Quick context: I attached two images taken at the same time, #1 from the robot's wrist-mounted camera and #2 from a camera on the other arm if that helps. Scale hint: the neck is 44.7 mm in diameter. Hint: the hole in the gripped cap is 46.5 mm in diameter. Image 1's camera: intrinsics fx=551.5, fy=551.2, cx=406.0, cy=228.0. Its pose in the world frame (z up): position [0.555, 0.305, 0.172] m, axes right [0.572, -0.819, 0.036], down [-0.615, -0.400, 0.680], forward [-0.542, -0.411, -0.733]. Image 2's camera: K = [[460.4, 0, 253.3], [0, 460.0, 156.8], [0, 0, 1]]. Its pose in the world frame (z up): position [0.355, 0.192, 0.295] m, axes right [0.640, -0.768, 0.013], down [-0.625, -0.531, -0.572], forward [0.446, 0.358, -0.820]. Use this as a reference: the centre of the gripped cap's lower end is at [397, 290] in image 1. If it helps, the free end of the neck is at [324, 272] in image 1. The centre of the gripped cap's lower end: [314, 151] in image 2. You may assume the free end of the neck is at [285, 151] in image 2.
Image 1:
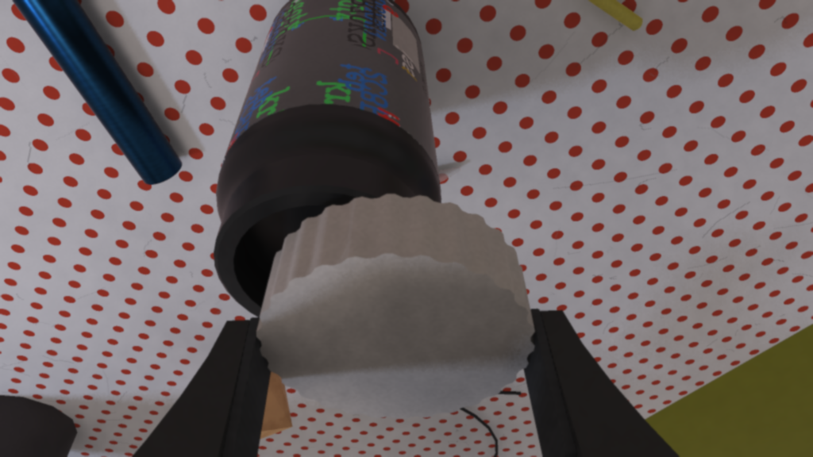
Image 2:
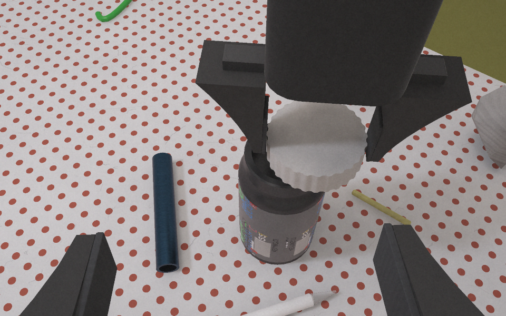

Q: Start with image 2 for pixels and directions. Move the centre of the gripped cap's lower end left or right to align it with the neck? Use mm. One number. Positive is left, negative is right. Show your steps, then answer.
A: Leading end at [314, 151], neck at [285, 151]
Gap along the axis ≈ 4.2 mm
Pushed straight on, it lands at [313, 156]
Its miss has a component of 28.0 px right
Scale that way ≈ 1.88 px/mm
Offset = 28.0 / 1.88 = 14.9 mm
Final answer: 14.9
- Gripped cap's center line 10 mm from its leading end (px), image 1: [396, 330]
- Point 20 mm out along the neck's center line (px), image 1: [316, 355]
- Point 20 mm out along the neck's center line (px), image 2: [288, 128]
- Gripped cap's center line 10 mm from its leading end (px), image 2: [315, 140]
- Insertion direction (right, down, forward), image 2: [-0.01, 0.57, 0.82]
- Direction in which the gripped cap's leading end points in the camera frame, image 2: [0.03, 0.58, 0.82]
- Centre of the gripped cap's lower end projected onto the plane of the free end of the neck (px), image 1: [396, 275]
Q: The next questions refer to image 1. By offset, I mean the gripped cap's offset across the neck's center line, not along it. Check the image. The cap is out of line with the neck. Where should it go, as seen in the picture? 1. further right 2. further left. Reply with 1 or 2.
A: 2
